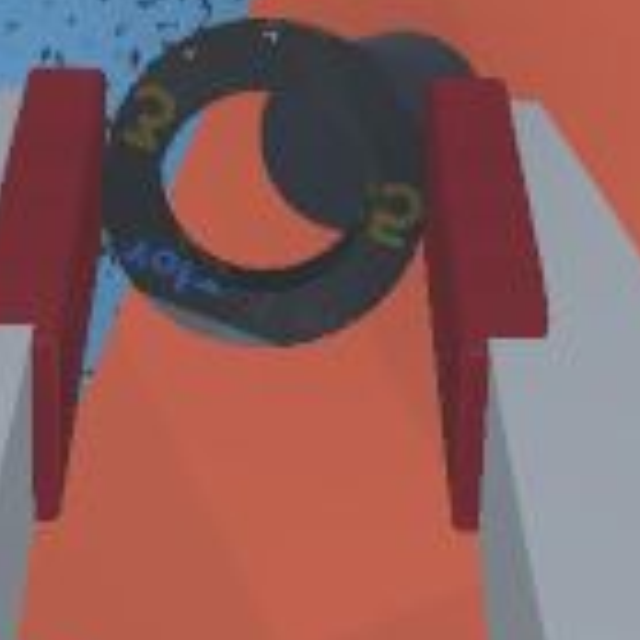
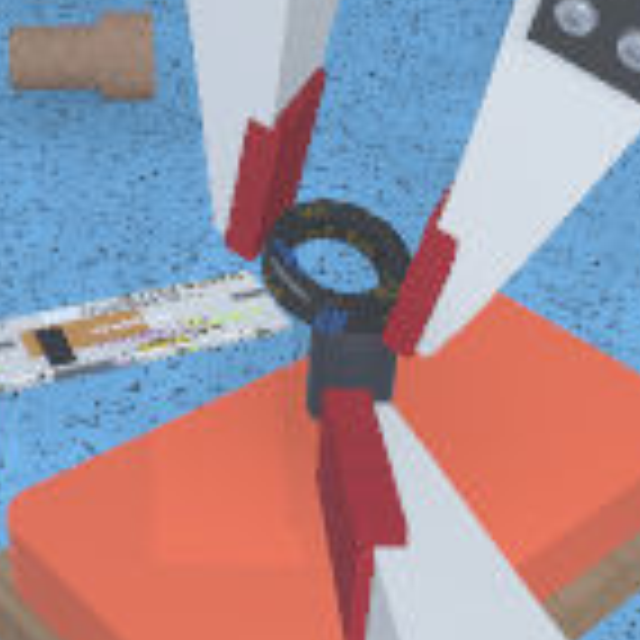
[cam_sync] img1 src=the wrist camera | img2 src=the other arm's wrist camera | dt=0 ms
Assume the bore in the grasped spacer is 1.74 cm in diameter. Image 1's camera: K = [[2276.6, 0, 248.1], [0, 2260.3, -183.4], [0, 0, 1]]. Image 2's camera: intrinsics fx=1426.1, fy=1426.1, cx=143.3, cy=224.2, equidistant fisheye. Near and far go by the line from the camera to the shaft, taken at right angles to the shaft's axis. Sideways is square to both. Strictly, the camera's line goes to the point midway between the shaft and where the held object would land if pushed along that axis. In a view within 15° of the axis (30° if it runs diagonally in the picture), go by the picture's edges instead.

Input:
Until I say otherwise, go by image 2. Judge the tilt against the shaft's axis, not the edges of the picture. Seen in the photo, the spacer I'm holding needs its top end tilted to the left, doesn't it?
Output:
Yes
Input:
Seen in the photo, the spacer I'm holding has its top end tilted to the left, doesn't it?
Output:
No
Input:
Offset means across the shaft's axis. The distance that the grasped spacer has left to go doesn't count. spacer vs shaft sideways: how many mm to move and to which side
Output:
5 mm, right
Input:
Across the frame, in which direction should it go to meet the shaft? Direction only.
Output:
right
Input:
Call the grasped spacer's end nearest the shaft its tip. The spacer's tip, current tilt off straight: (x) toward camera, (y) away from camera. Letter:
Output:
y
